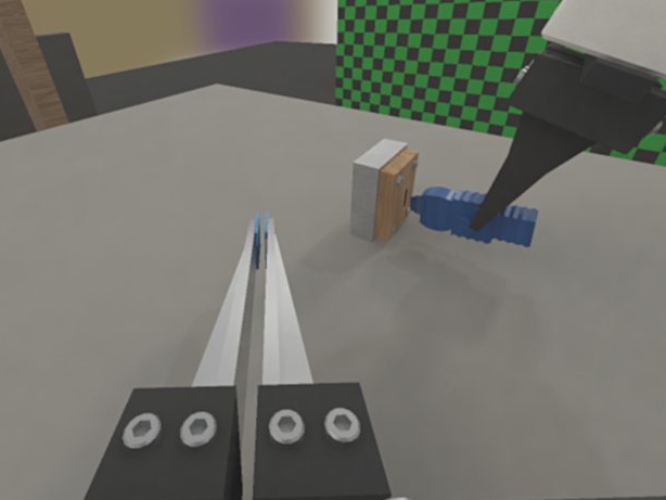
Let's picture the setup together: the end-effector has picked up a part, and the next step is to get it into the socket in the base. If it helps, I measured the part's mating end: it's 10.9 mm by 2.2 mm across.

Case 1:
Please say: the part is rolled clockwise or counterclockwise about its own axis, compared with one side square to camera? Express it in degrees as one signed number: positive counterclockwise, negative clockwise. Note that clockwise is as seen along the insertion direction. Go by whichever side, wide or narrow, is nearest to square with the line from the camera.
33
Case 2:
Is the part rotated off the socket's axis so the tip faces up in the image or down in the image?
Down
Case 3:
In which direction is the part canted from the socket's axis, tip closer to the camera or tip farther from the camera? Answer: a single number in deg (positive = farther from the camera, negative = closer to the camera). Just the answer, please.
2
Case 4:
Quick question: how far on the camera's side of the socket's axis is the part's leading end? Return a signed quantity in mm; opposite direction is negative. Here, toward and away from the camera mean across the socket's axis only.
3
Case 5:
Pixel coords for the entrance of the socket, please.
x=405, y=197
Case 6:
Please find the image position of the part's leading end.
x=410, y=203
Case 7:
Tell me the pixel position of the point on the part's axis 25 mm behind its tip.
x=463, y=214
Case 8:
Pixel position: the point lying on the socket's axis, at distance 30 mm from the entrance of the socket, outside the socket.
x=467, y=215
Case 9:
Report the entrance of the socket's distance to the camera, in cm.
19.2 cm
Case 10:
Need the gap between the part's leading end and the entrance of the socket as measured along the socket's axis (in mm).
4
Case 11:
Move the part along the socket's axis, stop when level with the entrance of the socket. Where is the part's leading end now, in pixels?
x=402, y=200
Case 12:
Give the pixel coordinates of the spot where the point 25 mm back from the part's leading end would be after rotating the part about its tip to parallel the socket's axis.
x=462, y=218
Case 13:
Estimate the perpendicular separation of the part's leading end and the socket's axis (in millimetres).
3
